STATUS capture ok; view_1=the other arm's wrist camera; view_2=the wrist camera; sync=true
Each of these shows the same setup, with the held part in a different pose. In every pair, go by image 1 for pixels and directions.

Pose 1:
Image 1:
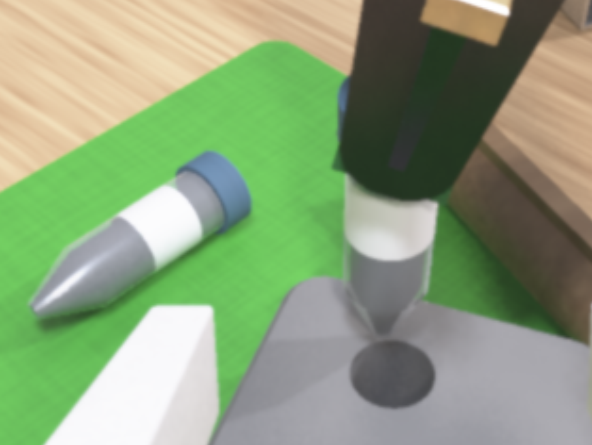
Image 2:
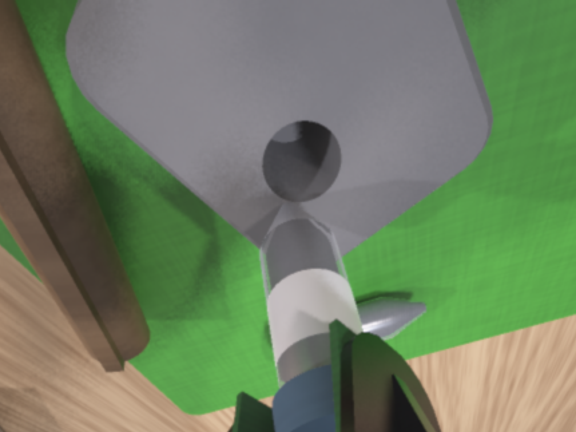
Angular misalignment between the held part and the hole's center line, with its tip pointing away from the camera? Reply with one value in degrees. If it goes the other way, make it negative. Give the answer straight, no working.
0
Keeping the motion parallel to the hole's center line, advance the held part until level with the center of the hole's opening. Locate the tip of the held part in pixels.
(381, 337)

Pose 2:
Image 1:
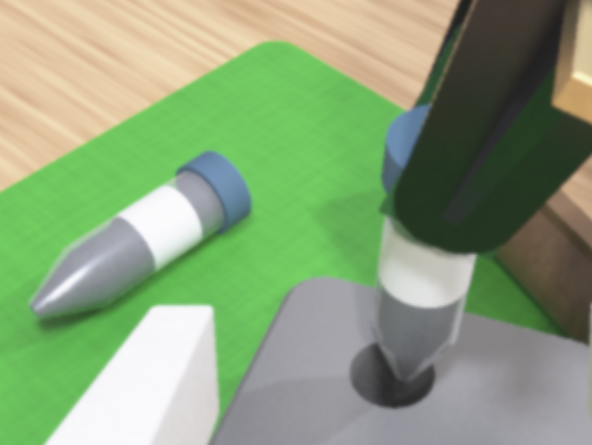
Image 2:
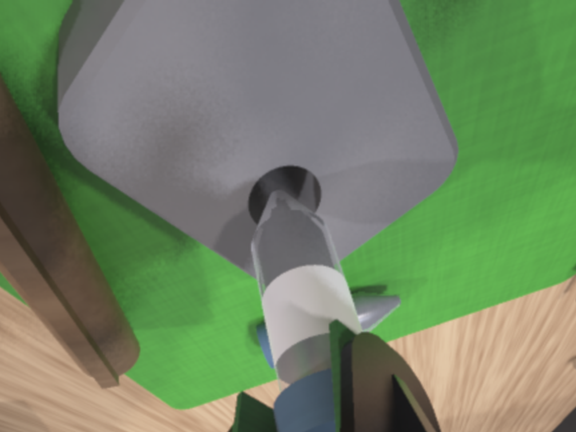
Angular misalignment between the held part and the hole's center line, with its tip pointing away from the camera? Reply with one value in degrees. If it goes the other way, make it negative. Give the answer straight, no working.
0
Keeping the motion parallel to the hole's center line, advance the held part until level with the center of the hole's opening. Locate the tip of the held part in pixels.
(405, 376)
